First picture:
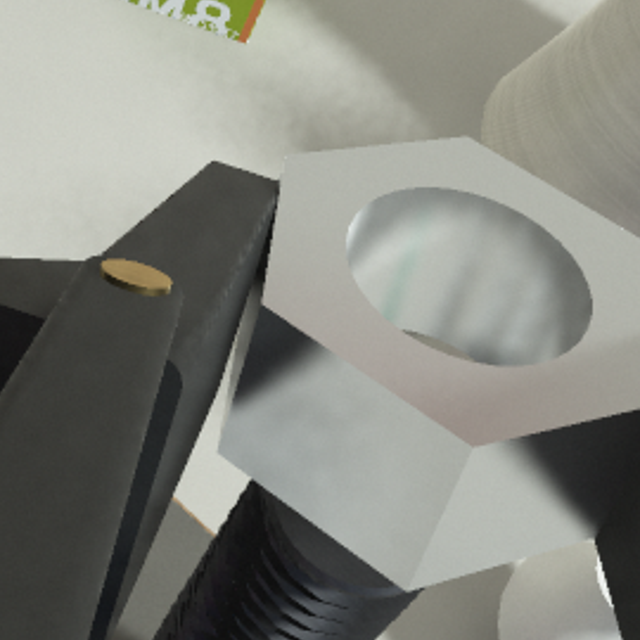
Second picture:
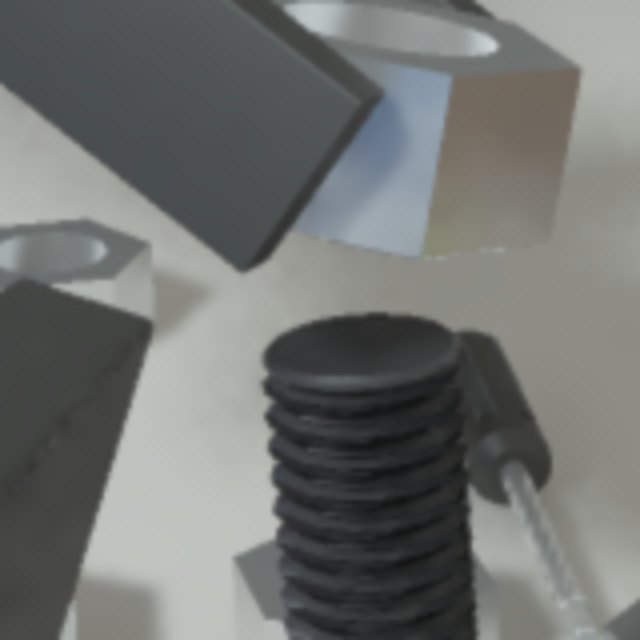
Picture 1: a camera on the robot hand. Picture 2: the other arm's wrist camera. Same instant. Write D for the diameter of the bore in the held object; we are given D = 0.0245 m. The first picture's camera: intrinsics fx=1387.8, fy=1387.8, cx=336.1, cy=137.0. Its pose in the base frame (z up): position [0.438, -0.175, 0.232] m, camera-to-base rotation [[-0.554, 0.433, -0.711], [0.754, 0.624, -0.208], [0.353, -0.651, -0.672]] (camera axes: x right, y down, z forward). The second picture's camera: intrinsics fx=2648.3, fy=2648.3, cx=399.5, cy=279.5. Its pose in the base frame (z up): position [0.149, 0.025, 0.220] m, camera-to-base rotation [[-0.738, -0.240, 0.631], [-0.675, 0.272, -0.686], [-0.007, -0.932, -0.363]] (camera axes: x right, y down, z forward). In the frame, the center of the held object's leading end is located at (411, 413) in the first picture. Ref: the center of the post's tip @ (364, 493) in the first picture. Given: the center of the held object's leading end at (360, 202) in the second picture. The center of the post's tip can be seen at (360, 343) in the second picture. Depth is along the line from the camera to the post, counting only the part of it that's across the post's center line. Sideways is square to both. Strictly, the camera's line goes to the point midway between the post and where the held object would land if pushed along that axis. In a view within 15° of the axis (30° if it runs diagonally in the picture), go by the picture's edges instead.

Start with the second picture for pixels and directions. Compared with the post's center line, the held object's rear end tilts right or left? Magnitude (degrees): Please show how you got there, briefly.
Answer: Leading end at (360, 202)
20 mm back along its center line: (388, 31)
If it were straight, that would be at (348, 30)
The difference has a component of 40.8 px right
At about 8.96 px/mm, that's 40.8 / 8.96 = 4.6 mm
Its rear end leans asin(4.6 / 20) = 13° that way, so its leading end points left
Answer: Right, 13°

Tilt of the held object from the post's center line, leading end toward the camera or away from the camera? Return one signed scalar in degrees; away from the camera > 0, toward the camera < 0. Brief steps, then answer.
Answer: If it were straight, the held object would be seen about 73° from end-on
It's seen about 76° from end-on
Its rear end leans 76 - 73 = 3° away from the camera, so its leading end points toward the camera
Answer: -3

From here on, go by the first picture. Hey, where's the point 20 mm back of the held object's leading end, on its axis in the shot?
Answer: (468, 273)

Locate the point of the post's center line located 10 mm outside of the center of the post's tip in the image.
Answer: (394, 453)

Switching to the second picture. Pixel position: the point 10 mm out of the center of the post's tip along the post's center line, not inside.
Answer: (354, 261)

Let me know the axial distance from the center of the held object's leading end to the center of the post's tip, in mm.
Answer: 16.9 mm

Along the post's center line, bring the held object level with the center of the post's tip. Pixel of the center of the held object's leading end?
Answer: (370, 341)

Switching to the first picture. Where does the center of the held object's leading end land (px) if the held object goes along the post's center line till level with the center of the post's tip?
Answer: (358, 483)
